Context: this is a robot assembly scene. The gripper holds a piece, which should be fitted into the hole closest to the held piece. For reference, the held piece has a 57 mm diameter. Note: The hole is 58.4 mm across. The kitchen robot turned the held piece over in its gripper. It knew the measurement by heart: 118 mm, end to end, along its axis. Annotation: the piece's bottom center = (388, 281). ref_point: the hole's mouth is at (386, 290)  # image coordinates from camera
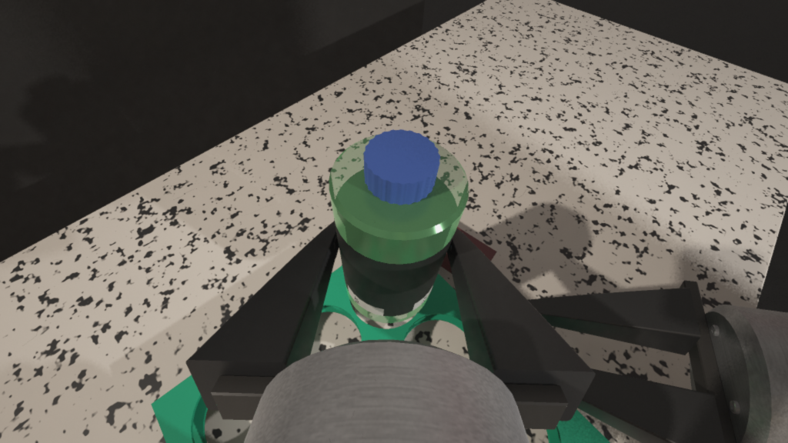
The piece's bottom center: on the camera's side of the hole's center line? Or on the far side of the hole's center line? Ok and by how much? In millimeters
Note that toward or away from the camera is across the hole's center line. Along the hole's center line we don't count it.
Camera's side, 7 mm
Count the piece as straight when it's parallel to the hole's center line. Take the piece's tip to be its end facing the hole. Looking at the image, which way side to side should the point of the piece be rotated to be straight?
Right
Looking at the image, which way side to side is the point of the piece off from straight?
Left
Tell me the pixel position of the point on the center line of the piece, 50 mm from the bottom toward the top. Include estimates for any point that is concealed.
(392, 245)
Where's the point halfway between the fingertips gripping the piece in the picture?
(393, 227)
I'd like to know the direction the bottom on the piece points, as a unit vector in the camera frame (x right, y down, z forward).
[-0.05, 0.56, 0.83]
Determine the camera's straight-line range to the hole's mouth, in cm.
25.3 cm
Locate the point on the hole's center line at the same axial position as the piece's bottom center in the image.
(386, 272)
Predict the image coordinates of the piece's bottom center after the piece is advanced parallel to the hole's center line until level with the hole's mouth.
(387, 299)
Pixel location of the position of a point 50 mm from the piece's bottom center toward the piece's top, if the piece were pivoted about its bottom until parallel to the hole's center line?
(389, 245)
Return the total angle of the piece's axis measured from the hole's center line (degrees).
2°
